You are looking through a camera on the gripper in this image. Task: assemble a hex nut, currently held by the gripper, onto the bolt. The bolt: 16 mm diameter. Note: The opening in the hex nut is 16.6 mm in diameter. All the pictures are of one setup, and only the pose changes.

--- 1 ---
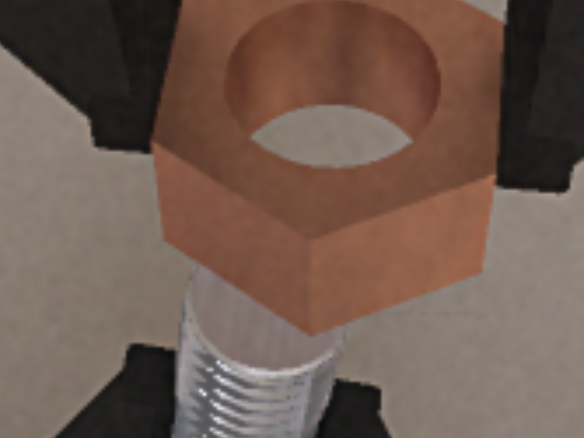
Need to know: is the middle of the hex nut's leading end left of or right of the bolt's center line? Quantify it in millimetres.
3 mm right
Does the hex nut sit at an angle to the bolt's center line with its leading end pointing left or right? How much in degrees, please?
8° right
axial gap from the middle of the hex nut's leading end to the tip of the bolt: 20 mm

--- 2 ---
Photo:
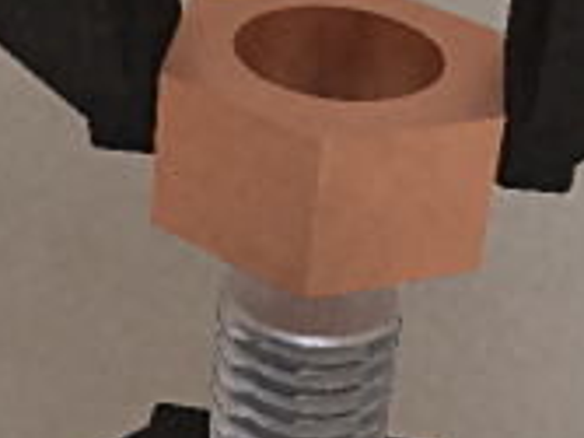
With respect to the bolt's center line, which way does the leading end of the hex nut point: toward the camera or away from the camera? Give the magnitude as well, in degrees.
0°
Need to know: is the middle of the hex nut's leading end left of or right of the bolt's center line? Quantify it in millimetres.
0 mm
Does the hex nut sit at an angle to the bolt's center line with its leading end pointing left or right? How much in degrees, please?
0°
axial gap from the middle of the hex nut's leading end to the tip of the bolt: 8 mm

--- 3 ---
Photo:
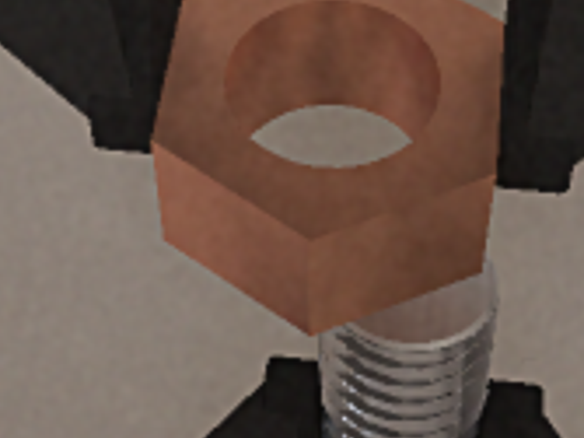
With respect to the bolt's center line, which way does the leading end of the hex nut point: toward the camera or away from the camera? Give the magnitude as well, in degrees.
7° away
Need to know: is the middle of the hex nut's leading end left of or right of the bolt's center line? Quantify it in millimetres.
7 mm left
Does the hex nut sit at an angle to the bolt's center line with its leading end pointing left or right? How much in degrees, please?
0°
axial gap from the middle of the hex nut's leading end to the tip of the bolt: 11 mm

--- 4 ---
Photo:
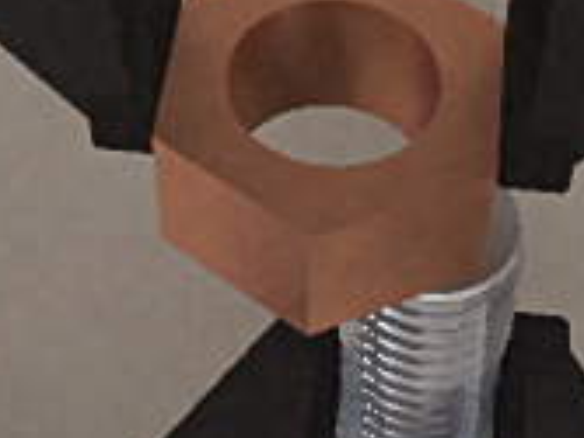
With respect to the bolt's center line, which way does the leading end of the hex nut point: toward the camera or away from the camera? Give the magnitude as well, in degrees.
1° toward
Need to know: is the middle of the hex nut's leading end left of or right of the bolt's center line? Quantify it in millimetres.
9 mm left
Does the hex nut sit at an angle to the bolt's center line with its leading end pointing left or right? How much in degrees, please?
1° left
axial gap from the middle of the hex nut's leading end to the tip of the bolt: 2 mm

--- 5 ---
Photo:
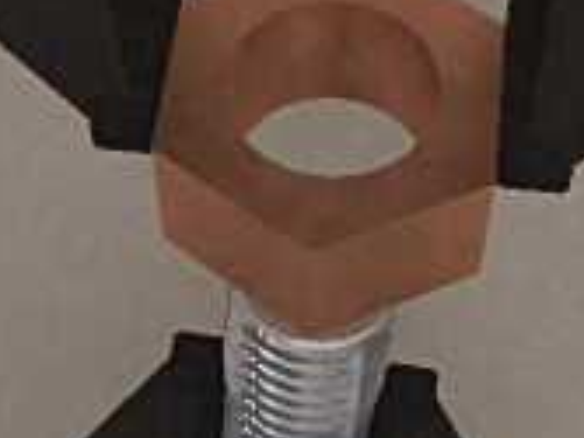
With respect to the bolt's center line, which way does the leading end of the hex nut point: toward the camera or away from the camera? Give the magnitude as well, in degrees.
6° away
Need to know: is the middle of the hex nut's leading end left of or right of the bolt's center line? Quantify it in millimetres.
0 mm
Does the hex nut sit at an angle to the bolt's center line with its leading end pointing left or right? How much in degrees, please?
3° right
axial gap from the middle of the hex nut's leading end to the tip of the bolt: 14 mm

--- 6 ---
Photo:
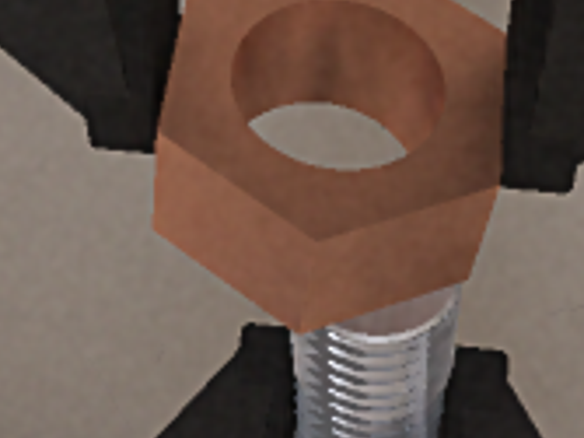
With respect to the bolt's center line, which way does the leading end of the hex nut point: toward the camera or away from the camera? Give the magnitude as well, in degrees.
0°
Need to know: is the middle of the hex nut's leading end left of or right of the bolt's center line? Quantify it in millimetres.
5 mm left
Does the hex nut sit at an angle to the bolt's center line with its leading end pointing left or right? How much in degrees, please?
6° left
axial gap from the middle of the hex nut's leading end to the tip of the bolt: 13 mm

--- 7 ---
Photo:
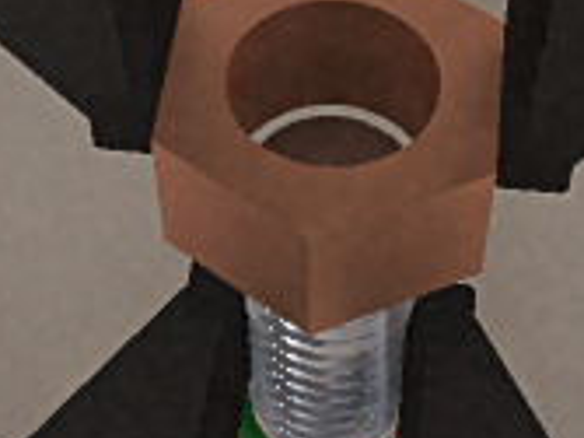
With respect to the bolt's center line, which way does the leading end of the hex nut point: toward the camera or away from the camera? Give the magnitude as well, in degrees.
0°
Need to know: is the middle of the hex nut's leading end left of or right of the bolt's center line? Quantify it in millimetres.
0 mm
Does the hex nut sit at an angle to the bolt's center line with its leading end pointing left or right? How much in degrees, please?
0°
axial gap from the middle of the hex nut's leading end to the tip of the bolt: 0 mm

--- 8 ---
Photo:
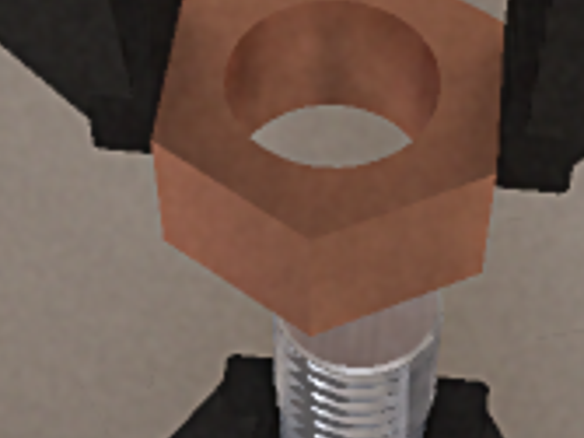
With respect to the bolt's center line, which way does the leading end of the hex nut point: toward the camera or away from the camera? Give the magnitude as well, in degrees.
0°
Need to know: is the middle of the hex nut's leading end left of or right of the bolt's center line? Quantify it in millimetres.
3 mm left
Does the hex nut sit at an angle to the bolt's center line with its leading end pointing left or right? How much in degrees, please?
0°
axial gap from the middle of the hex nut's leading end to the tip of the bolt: 17 mm
